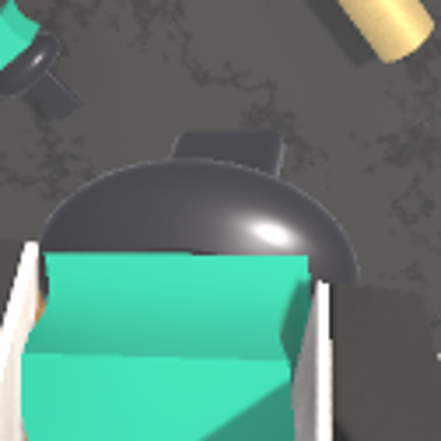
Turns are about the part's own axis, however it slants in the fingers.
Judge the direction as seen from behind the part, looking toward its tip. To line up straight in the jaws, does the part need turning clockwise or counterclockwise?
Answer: Clockwise
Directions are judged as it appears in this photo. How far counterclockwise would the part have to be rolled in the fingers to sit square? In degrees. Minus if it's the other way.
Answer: -14
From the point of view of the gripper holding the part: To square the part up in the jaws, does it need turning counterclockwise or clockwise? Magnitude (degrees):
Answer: Clockwise, 14 deg
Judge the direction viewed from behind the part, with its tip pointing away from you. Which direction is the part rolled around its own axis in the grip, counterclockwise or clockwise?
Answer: Counterclockwise
